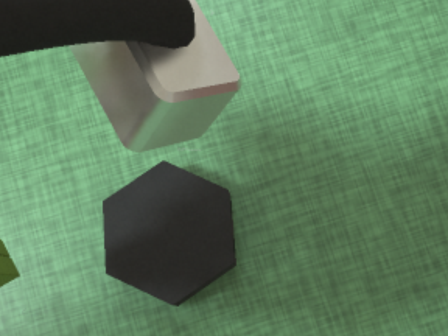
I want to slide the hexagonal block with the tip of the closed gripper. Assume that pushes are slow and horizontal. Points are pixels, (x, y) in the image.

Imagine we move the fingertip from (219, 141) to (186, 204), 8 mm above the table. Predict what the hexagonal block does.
It slides along with almost no turn.
